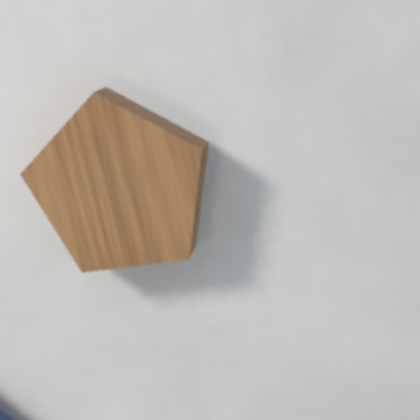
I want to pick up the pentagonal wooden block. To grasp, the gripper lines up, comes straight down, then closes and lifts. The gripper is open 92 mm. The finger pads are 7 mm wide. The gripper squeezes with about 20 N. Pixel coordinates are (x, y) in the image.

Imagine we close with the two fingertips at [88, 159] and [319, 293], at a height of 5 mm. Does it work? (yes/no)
no
